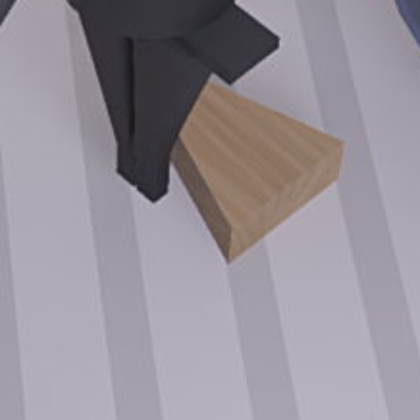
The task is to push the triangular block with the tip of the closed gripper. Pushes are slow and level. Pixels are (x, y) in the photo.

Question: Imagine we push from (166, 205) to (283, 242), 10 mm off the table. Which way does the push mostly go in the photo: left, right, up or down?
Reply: right

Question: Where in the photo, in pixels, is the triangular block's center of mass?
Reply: (231, 155)

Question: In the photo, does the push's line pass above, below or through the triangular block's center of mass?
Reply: Below it

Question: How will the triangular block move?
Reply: It slides, and turns counterclockwise by about 30° (seen from above).
